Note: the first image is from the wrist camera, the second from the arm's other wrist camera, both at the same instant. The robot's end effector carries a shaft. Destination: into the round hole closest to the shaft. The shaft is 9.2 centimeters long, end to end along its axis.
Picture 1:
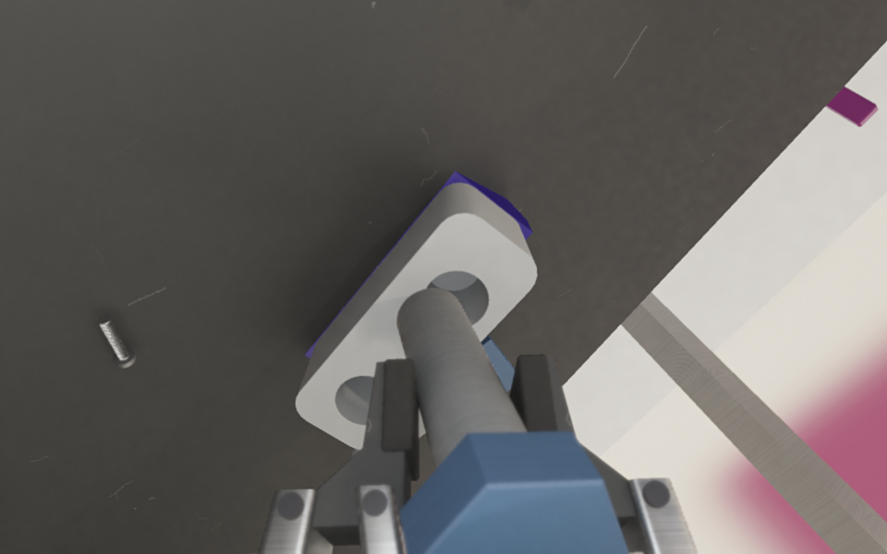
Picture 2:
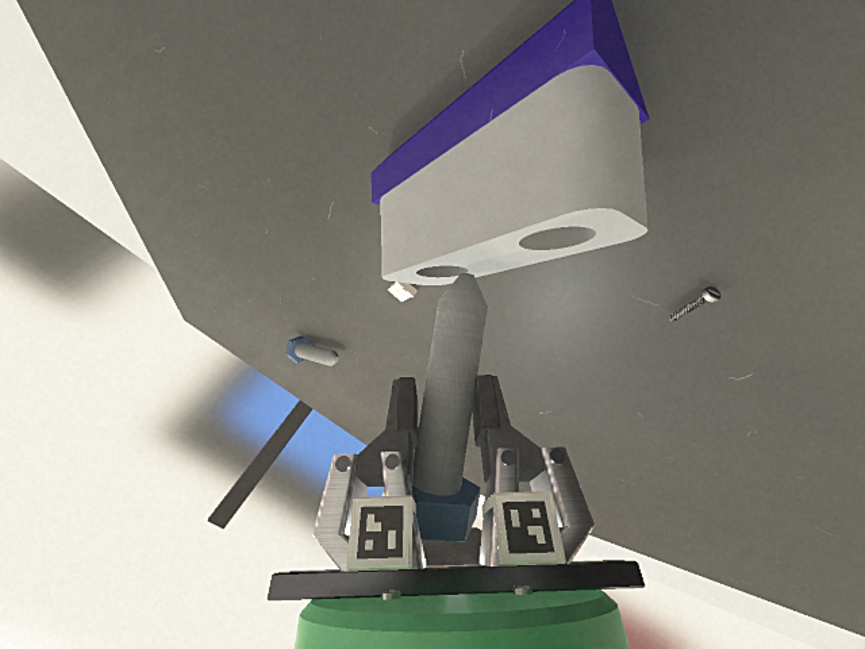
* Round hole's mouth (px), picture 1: (456, 300)
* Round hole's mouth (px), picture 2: (442, 272)
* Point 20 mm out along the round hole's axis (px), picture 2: (443, 323)
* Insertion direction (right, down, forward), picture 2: [-0.03, -1.00, 0.06]
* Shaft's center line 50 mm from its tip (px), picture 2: (447, 402)
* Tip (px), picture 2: (467, 274)

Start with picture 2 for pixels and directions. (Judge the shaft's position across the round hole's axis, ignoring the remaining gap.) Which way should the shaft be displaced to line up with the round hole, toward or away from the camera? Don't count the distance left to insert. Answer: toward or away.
toward

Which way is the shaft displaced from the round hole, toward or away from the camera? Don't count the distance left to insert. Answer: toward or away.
away
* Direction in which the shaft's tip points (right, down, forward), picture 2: [0.16, -0.99, 0.06]
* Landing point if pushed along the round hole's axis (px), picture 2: (467, 271)
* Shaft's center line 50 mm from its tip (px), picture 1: (461, 399)

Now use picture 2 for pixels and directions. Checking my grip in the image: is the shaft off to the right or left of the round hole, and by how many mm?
Right, 9.8 mm

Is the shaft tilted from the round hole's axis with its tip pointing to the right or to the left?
Right
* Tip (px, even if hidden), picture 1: (423, 300)
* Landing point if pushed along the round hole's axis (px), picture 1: (423, 299)

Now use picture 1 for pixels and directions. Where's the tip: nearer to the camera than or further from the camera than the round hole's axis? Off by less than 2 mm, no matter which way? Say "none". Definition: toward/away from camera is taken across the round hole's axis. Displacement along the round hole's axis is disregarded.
none

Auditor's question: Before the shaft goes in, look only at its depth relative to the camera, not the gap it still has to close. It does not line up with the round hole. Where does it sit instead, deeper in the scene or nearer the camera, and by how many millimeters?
Nearer the camera, 0.8 mm
